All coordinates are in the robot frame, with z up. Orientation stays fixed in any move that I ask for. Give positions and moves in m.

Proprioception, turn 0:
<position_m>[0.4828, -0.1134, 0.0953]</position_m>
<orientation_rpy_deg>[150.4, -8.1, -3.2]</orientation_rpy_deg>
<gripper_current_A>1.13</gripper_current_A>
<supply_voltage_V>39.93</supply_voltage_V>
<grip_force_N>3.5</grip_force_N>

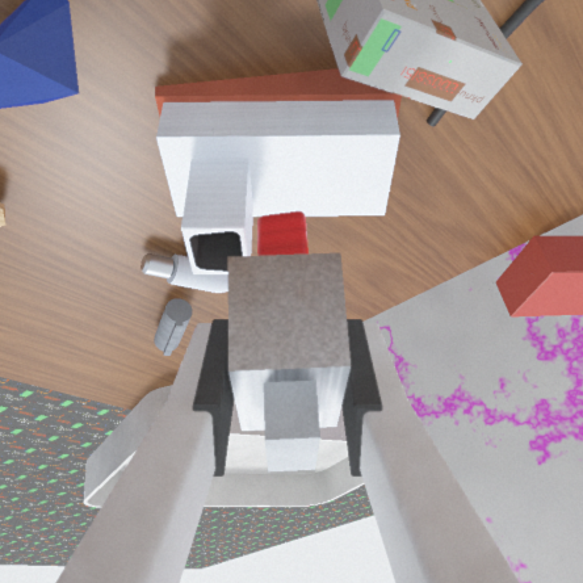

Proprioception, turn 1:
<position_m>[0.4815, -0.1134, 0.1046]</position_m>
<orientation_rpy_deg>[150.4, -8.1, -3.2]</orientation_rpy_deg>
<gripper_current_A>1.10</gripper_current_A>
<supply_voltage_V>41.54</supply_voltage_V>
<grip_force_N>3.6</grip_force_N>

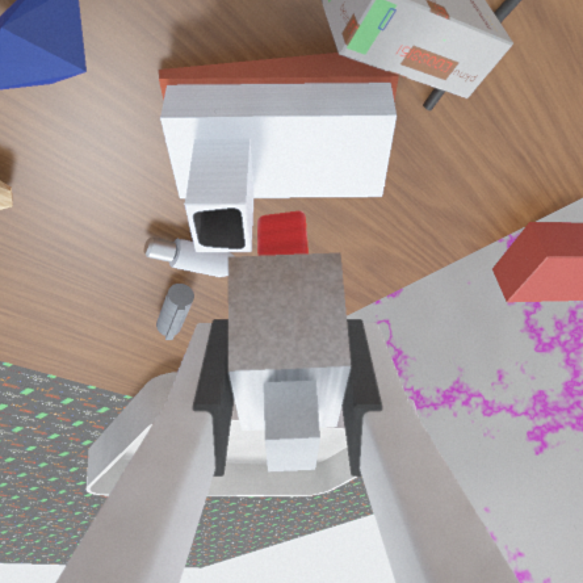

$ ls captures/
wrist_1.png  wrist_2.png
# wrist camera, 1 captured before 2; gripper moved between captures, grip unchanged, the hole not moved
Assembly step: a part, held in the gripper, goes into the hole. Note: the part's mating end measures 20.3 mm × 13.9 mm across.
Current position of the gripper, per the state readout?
[0.4815, -0.1134, 0.1046]
